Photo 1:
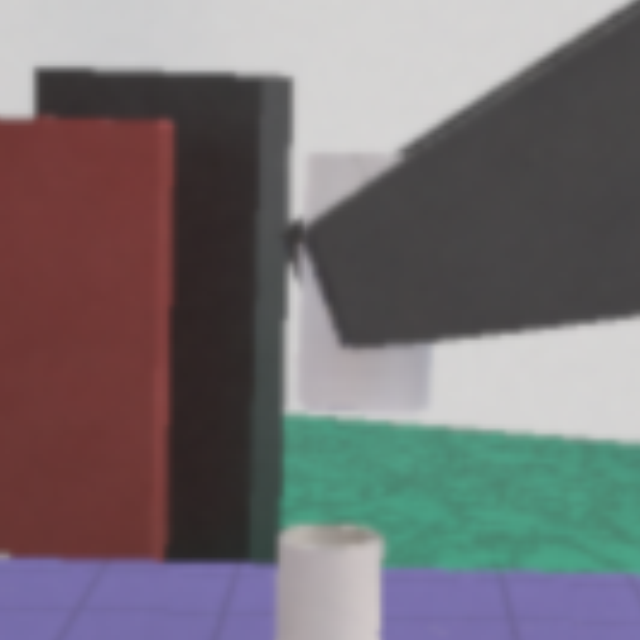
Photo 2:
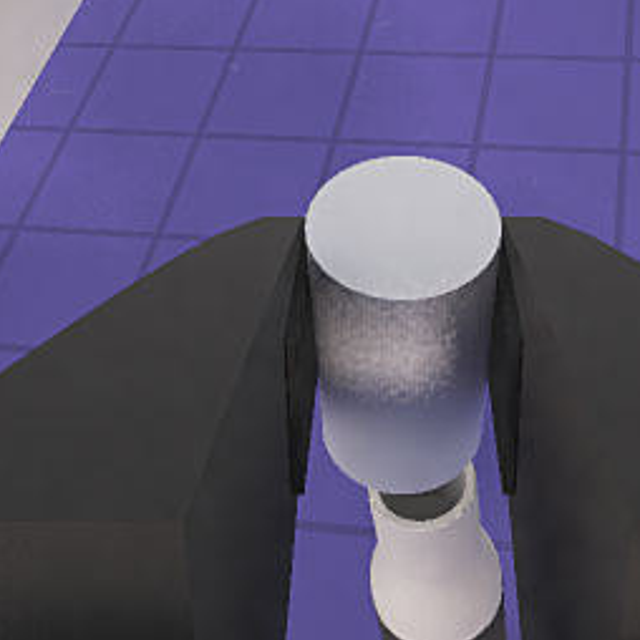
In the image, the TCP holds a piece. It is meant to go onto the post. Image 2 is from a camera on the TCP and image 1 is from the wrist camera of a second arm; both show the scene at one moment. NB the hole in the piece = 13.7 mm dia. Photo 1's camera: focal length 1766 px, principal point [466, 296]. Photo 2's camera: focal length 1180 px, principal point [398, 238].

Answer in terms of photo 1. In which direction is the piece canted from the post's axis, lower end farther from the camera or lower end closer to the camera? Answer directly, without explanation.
closer
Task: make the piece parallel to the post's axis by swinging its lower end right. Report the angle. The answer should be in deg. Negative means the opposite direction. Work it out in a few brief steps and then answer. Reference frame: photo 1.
Lower end at [362, 407]
30 mm back along its center line: [373, 167]
If it were straight, that would be at [370, 167]
The difference has a component of 2.9 px right
At about 8.12 px/mm, that's 2.9 / 8.12 = 0.4 mm
Its back end leans asin(0.4 / 30) = 1° that way, so its lower end points left
Answer: 1
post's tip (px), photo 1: [330, 535]
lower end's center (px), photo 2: [402, 425]
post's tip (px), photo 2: [421, 481]
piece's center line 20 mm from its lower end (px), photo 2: [402, 305]
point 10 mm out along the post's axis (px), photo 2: [414, 433]
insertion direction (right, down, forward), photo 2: [0.09, 0.69, 0.72]
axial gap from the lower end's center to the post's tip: 16.6 mm
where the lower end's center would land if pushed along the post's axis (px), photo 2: [415, 507]
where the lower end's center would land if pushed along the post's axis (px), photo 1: [358, 537]
